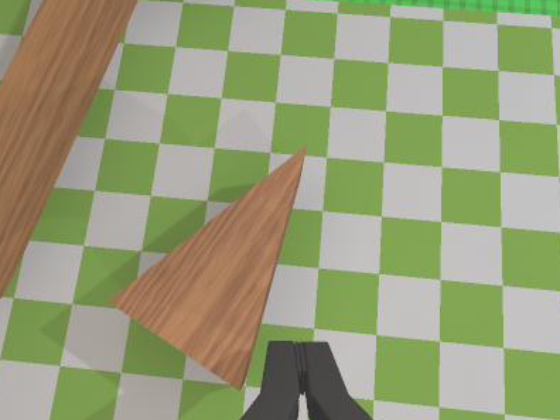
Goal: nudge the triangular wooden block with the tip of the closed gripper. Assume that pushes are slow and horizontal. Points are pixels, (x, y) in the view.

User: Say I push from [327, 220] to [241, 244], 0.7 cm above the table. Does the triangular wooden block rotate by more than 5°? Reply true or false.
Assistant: true

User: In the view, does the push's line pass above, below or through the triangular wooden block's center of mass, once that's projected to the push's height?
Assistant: Above it

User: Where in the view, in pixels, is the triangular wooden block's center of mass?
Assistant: [224, 280]

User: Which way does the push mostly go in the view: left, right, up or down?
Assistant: left
